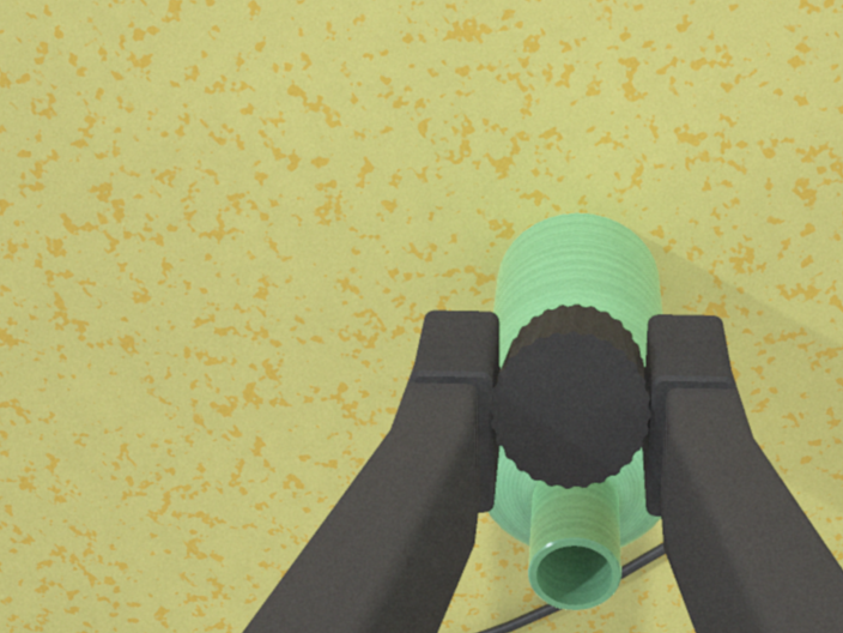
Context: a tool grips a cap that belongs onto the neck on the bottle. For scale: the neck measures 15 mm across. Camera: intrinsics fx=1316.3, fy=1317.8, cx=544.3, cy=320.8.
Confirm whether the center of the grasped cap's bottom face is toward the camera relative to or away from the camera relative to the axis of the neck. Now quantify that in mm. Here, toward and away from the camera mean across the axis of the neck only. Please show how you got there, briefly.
Leading end at (574, 373), neck at (574, 575)
Gap along the axis ≈ 4.8 mm
Pushed straight on, it lands at (574, 355)
Its miss has a component of 219.5 px toward the camera
Scale that way ≈ 5.33 px/mm
Offset = 219.5 / 5.33 = 41.2 mm
Answer: toward, 41.2 mm

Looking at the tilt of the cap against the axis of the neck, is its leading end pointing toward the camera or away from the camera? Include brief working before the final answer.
If it were straight, the cap would be seen about 32° from end-on
It's seen about 11° from end-on
Its back end leans 32 - 11 = 21° toward the camera, so its leading end points away from the camera
Answer: away
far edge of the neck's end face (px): (574, 611)
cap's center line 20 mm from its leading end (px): (571, 403)
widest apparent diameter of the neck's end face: 93 px
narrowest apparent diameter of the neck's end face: 72 px
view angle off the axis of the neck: 40°
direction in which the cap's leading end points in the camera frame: [0.04, -0.15, 0.99]
